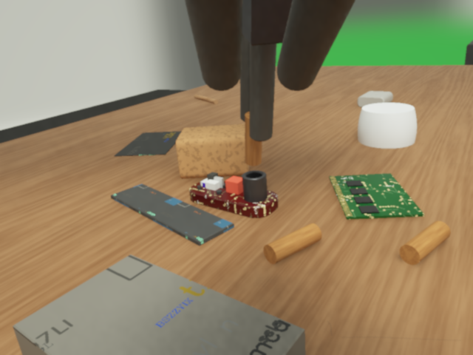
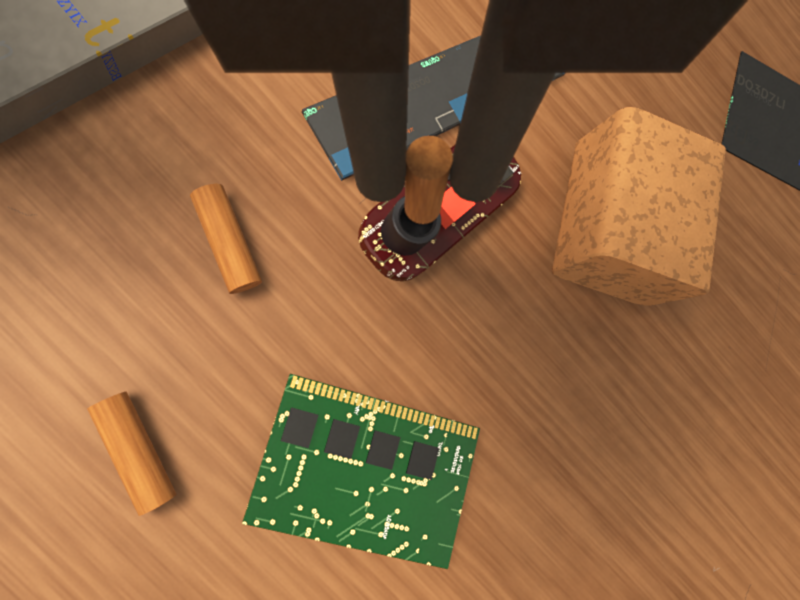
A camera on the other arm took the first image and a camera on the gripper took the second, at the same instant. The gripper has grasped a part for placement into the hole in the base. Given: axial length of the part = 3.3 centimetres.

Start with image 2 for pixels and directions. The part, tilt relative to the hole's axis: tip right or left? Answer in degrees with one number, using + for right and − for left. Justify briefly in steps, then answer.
Tip at (422, 206)
30 mm back along its center line: (428, 163)
If it were straight, that would be at (461, 164)
The difference has a component of 31.7 px left
At about 4.05 px/mm, that's 31.7 / 4.05 = 7.8 mm
Its rear end leans asin(7.8 / 30) = 15° that way, so its tip points right
So: 15
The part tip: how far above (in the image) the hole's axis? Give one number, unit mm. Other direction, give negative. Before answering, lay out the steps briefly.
Tip at (422, 206), hole at (417, 218)
Gap along the axis ≈ 9.8 mm
Pushed straight in, it lands at (413, 216)
Its miss has a component of 1.0 px toward the top of the picture
Scale that way ≈ 3.1 px/mm
Offset = 1.0 / 3.1 = 0.3 mm
So: 0.3
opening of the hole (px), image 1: (254, 174)
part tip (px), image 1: (253, 161)
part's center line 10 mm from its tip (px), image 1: (253, 148)
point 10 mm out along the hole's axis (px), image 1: (253, 160)
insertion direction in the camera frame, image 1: [0.08, 0.94, 0.35]
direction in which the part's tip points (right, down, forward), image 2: [0.00, 0.15, 0.99]
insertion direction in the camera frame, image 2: [-0.26, 0.16, 0.95]
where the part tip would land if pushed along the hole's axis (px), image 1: (254, 175)
